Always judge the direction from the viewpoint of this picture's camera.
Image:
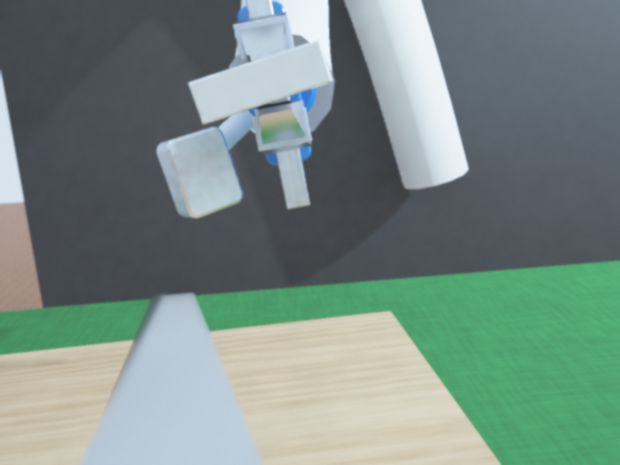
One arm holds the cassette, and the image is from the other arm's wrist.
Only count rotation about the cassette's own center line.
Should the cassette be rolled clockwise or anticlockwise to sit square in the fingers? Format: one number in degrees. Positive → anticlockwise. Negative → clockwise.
-7
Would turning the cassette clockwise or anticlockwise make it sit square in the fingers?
Clockwise
